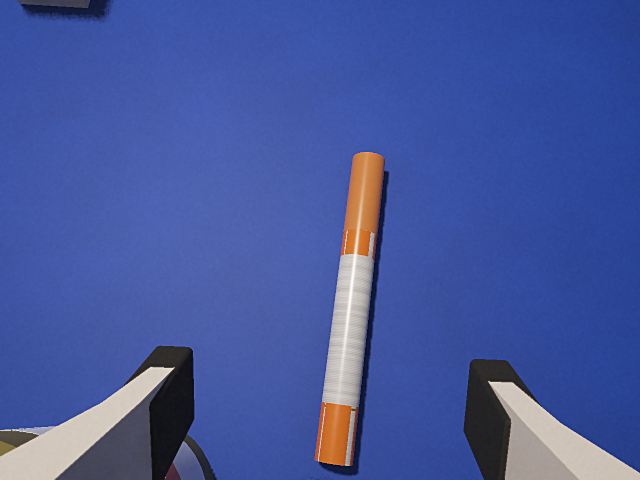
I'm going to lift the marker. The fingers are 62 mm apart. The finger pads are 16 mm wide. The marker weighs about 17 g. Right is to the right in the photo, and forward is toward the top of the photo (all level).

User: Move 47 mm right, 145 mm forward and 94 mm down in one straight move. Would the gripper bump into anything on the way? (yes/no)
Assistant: no

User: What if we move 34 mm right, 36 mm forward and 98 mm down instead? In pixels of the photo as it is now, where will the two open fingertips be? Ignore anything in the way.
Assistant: (335, 307) and (479, 313)
